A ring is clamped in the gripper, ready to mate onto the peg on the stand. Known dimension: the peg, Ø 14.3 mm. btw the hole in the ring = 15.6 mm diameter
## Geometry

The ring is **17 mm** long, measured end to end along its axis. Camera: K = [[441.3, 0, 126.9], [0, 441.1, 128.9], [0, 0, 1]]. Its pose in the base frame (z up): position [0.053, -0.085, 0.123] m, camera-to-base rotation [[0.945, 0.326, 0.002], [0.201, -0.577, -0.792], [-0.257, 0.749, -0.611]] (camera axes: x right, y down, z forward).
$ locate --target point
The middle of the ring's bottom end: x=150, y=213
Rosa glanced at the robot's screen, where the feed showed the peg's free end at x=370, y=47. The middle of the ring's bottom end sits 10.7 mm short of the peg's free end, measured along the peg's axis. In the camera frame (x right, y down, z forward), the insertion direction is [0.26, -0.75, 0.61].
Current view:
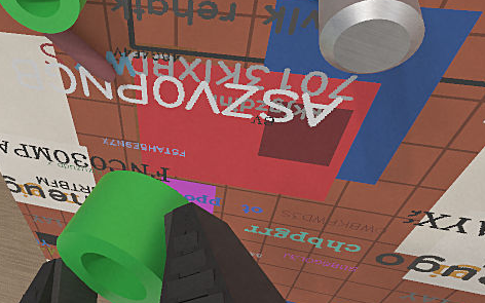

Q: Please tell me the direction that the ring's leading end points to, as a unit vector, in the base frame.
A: [0.24, -0.01, -0.97]
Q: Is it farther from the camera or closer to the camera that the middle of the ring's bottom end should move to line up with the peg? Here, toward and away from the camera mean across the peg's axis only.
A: Closer
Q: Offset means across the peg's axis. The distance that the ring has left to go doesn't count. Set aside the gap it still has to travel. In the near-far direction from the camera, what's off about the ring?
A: It's too far from the camera.
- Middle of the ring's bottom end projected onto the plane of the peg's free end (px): x=160, y=175
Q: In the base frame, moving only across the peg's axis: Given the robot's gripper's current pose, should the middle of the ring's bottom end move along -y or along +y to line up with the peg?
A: +y
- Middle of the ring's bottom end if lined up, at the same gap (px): x=376, y=97
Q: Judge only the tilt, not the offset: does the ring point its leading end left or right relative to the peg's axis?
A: Right
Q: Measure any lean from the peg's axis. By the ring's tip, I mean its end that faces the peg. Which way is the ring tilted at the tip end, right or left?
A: Right
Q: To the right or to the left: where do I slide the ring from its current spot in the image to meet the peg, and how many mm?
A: To the right, 34.7 mm
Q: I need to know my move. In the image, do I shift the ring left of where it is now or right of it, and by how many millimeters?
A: Right of it, 34.7 mm
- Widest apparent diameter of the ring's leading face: 123 px
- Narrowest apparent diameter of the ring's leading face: 61 px
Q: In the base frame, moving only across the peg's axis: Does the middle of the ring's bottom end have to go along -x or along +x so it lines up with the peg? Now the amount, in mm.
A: 19.4 mm +x
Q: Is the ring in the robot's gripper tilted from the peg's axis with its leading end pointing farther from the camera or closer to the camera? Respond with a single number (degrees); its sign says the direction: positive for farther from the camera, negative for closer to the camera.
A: 5
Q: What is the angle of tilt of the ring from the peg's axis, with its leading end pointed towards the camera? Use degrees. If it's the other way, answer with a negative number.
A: -5
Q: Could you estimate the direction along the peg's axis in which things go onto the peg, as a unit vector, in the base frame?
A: [0.00, 0.00, -1.00]
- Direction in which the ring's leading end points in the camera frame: [0.48, -0.64, 0.60]
